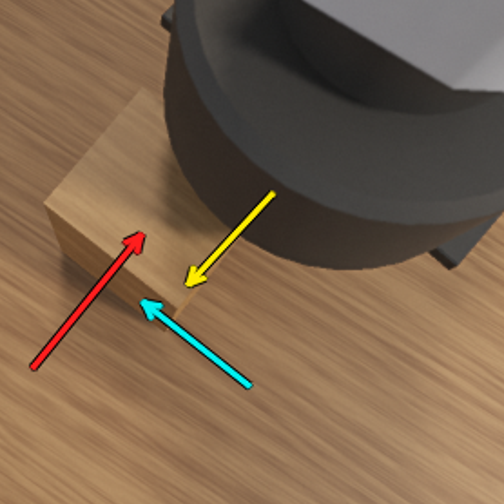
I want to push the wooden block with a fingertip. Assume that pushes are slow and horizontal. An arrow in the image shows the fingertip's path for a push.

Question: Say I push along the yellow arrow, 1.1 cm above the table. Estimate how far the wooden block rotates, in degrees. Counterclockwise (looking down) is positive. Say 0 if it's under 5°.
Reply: -35
